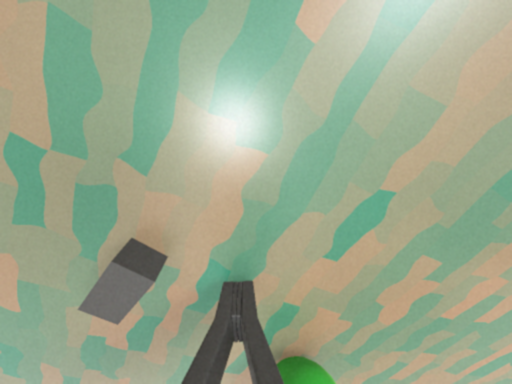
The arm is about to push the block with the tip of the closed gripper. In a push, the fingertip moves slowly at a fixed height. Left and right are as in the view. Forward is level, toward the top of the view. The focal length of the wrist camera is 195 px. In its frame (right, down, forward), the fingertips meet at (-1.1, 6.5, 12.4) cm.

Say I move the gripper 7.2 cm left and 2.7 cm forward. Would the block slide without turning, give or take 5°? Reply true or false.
false
